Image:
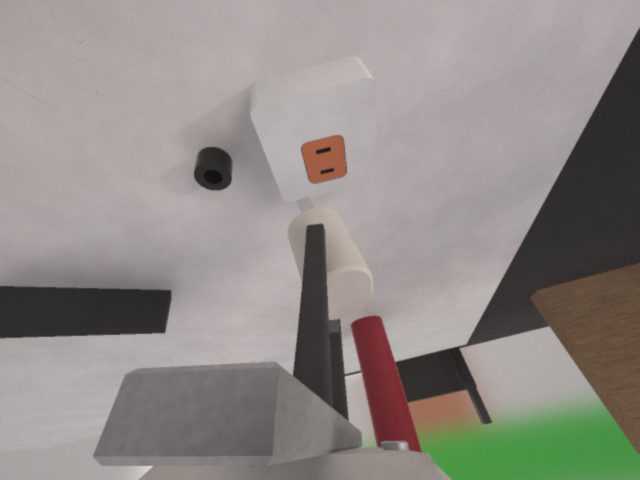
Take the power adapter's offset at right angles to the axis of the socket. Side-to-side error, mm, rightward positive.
-14.8 mm

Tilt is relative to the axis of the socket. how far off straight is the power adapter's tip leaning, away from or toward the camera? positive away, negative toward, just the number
+7.3°

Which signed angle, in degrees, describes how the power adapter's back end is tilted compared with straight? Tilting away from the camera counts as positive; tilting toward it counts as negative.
-7.3°

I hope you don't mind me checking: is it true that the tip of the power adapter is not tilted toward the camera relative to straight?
Yes

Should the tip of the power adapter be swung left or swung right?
It should be swung right.

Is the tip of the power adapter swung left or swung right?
It's swung left.

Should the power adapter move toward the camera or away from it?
toward

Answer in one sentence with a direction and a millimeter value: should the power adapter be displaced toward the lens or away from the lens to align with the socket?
It should be displaced 7.4 mm toward the lens.

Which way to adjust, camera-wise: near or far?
Near.
